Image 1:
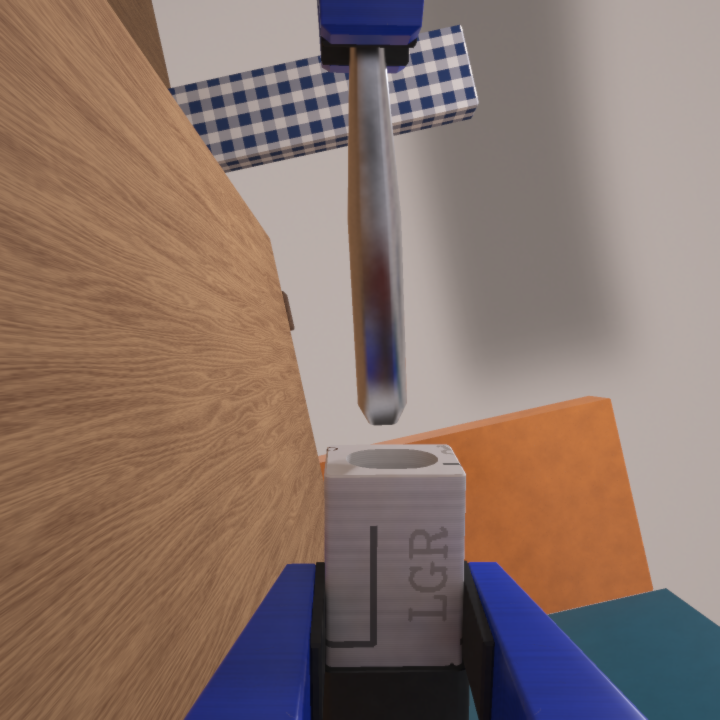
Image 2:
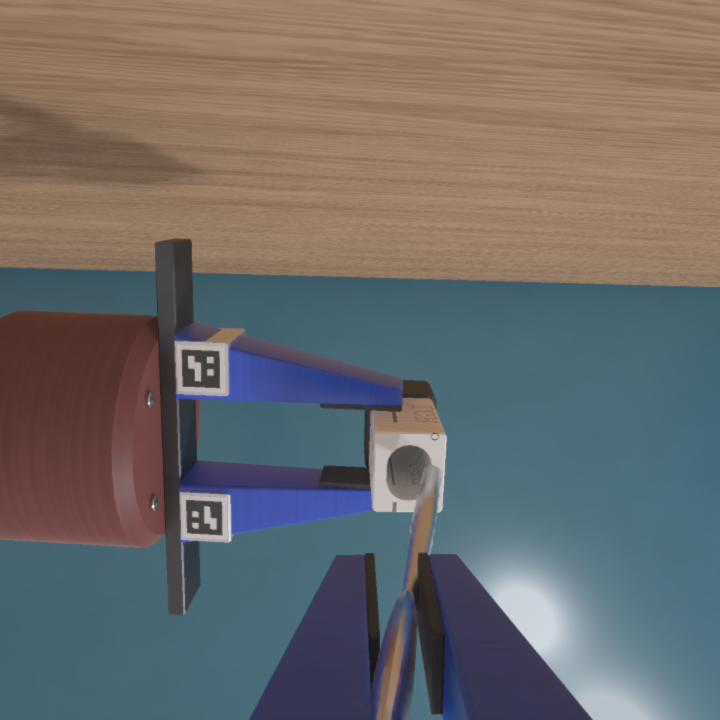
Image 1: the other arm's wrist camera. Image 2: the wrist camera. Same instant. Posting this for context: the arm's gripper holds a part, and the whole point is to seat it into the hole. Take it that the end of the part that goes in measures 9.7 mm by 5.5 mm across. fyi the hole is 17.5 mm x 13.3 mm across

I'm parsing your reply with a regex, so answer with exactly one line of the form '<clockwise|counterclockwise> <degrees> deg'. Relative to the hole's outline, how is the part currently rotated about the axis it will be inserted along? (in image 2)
clockwise 3.7 deg
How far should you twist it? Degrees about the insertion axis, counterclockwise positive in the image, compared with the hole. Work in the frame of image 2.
+3.7
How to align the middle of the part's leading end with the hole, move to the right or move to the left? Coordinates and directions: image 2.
left
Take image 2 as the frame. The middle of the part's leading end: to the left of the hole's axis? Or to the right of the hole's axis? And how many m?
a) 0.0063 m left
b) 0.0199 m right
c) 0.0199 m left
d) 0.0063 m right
d
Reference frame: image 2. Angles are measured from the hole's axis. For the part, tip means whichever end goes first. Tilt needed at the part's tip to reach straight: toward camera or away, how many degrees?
Toward, 5.9°
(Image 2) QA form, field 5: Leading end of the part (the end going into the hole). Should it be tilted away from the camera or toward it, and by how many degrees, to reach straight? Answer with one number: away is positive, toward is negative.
-5.9°
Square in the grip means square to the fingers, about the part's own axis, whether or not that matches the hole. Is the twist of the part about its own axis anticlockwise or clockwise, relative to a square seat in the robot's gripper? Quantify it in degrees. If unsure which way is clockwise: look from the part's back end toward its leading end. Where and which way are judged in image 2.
5.7° clockwise
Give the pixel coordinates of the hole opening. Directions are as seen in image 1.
x=391, y=458
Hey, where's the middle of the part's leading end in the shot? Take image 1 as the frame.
x=383, y=421
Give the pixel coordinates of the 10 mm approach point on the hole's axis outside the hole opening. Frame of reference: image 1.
x=392, y=406
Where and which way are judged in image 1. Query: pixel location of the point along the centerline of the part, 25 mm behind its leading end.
x=377, y=298
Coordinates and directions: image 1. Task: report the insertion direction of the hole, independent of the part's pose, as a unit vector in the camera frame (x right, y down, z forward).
[0.00, 0.99, 0.14]
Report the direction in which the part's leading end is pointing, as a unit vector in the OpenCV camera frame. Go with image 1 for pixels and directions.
[0.05, 0.95, 0.31]
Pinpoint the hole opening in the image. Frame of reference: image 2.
x=409, y=473
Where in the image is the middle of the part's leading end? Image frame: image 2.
x=432, y=476
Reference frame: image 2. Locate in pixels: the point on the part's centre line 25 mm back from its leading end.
x=426, y=509
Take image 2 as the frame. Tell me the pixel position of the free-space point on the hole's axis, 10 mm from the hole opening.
x=411, y=486
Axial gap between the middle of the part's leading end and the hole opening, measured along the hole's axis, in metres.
0.0057 m
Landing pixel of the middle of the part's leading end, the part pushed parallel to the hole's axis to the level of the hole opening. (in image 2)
x=430, y=469
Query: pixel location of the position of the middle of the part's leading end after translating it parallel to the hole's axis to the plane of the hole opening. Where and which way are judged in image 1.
x=383, y=449
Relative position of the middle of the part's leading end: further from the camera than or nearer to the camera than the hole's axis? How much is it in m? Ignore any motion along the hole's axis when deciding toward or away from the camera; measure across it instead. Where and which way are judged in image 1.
0.0061 m further
